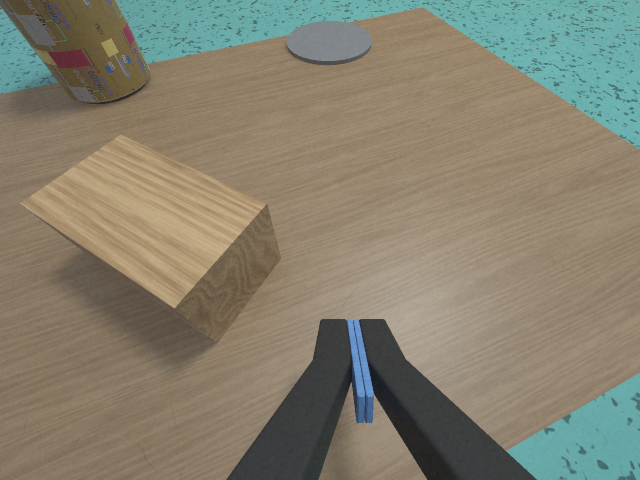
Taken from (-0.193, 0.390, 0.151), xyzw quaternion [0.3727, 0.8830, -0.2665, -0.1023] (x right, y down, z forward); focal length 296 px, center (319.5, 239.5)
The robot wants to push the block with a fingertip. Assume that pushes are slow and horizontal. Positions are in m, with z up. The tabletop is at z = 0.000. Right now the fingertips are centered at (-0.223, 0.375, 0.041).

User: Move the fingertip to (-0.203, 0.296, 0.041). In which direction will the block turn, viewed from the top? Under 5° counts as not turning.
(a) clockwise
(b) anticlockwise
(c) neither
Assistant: c

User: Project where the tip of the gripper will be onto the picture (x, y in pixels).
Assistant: (191, 239)

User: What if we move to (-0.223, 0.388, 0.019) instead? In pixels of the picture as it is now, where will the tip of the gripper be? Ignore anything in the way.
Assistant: (373, 368)

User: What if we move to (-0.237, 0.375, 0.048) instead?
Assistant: (379, 297)
